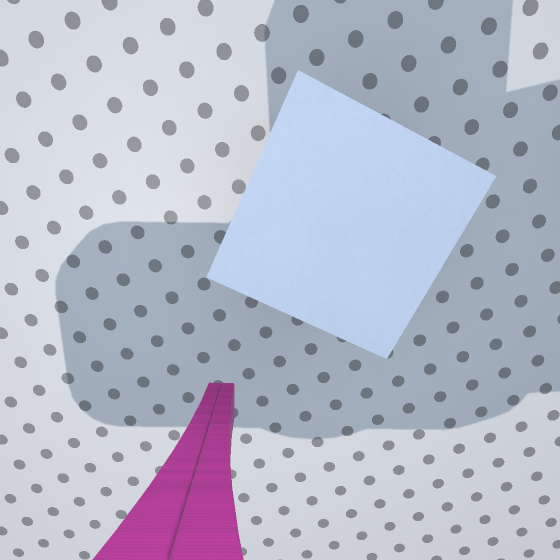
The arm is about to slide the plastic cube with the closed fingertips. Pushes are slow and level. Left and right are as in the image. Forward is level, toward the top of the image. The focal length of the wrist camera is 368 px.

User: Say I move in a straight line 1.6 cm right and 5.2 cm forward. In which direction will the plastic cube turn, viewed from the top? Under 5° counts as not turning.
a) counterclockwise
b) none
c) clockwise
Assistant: c

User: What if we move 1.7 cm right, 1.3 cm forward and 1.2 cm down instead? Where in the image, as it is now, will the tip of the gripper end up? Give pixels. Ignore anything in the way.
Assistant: (287, 333)

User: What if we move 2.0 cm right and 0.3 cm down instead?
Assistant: (298, 390)

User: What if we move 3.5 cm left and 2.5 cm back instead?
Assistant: (97, 477)

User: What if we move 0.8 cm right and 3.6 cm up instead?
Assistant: (238, 518)
